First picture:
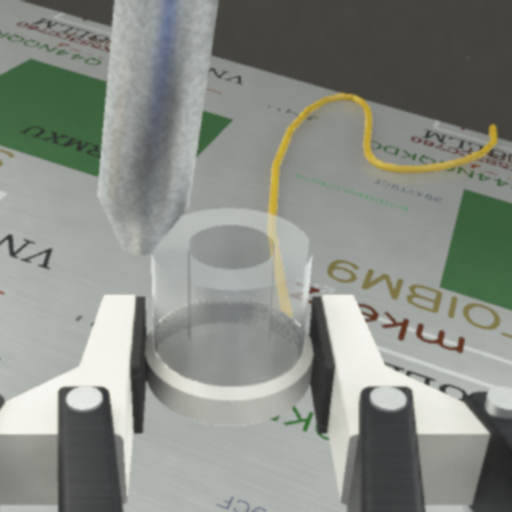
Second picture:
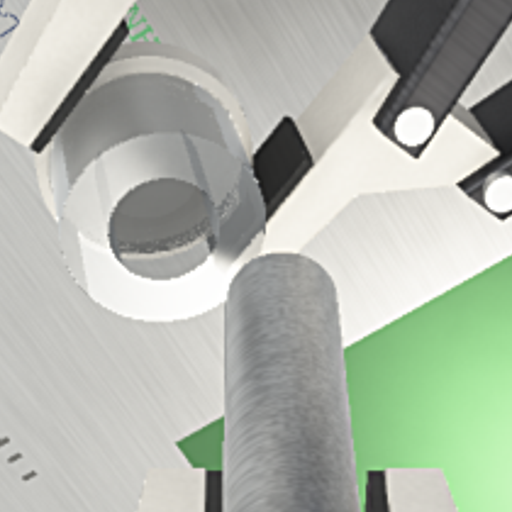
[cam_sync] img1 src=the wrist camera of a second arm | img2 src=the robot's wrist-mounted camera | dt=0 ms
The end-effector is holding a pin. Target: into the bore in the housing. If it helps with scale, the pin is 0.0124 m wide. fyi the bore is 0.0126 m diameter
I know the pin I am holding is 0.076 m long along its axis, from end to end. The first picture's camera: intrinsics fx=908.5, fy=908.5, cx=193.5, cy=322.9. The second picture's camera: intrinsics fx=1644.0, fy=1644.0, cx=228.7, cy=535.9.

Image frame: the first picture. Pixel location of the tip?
[137, 248]
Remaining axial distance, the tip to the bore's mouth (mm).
2 mm
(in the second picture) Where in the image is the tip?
[279, 271]
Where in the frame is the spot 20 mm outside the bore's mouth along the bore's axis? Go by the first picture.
[235, 114]
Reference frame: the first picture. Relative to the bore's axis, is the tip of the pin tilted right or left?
Left
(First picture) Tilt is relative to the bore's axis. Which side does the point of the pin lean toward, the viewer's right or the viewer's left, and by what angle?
The viewer's left, 8°
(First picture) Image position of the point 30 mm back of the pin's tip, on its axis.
[163, 28]
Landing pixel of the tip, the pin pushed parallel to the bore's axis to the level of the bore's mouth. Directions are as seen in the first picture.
[138, 261]
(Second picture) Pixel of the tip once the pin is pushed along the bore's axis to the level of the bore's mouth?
[276, 262]
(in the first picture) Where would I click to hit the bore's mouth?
[231, 246]
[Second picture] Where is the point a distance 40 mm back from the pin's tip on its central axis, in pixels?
[289, 469]
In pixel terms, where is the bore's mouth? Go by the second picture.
[164, 230]
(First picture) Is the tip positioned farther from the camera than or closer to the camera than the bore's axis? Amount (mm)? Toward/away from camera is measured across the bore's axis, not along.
Closer, 4 mm
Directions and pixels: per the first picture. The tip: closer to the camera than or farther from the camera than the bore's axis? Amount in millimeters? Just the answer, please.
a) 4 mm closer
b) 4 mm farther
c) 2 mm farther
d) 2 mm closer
a
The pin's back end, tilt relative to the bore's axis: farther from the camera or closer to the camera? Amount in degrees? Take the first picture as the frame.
Farther, 5 degrees
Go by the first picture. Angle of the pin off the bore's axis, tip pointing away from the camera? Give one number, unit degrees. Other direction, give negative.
-5
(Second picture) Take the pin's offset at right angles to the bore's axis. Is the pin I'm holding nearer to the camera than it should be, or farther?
It's farther than it should be.
